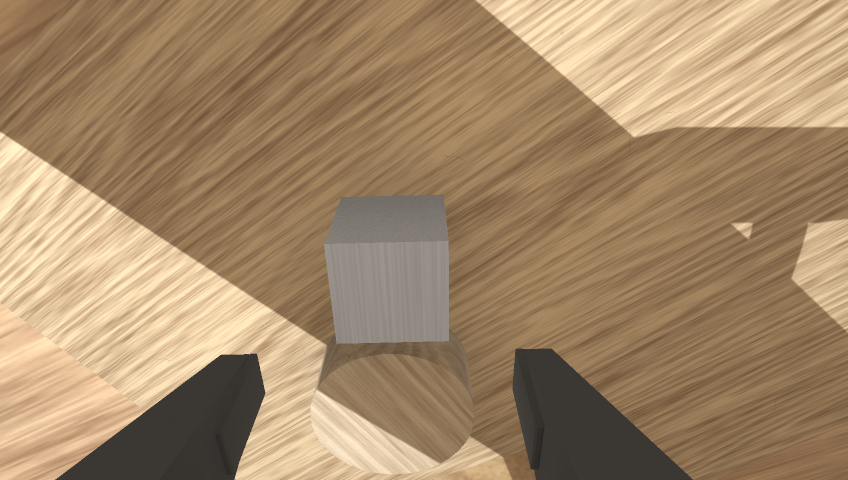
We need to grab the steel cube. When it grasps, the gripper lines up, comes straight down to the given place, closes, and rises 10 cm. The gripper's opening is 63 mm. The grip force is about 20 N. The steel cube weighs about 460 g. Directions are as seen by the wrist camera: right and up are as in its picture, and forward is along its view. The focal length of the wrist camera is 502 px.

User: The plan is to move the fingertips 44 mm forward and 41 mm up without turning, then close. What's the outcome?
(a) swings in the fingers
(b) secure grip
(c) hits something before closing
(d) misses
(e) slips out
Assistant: b

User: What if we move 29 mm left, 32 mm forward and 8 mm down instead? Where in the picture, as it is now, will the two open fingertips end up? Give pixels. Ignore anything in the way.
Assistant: (201, 373) and (402, 369)

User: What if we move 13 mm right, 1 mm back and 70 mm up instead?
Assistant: (312, 91) and (565, 86)

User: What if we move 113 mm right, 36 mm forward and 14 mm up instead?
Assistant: (649, 300) and (844, 296)

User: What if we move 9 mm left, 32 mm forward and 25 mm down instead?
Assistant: (265, 425) and (465, 421)
